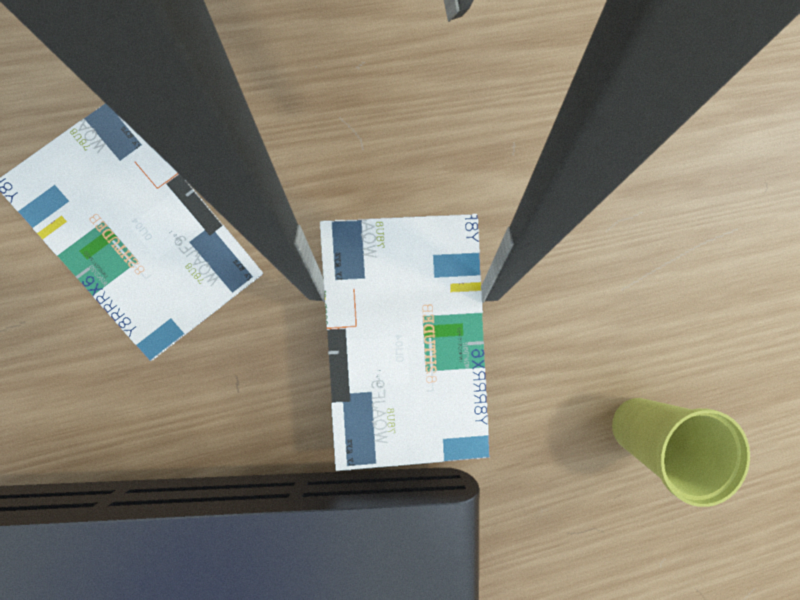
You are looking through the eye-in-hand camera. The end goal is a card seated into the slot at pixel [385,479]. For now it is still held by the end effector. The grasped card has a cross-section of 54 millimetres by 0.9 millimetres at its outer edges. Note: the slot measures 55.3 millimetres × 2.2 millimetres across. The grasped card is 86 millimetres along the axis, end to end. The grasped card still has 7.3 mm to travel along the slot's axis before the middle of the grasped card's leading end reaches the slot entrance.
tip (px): (413, 463)
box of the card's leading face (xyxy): [340, 456, 485, 470]
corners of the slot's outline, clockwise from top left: (308, 481), (459, 474), (460, 478), (307, 485)
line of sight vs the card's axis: 60°
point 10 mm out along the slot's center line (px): (385, 452)
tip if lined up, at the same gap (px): (385, 459)
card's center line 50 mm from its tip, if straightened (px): (414, 321)
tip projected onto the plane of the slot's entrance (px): (413, 484)
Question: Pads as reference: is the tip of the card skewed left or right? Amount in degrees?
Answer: right, 3°
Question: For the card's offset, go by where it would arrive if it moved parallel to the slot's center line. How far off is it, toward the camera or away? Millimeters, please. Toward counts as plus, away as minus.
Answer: +2.6 mm
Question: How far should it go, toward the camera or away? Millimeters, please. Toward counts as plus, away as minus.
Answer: -2.6 mm
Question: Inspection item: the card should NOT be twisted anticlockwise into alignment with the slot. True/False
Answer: False
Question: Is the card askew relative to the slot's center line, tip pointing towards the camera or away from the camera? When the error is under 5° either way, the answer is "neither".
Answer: neither
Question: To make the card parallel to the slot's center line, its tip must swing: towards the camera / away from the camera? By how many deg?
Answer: towards, 1°
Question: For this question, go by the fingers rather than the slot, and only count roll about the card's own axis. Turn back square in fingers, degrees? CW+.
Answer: +3°
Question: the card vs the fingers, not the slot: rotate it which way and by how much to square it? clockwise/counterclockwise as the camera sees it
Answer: clockwise, 3°
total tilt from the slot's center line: 4°
